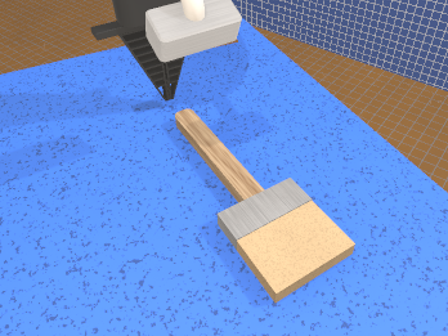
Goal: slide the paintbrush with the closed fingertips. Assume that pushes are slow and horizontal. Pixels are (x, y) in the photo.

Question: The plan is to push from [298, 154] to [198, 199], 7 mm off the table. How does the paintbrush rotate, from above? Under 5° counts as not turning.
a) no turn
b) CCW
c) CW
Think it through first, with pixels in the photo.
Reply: In the photo, it goes mostly left.
The center of mass is at [255, 201].
The push's line passes above the center of mass.
Pushing left, above the center of mass, turns it counterclockwise.
Answer: b
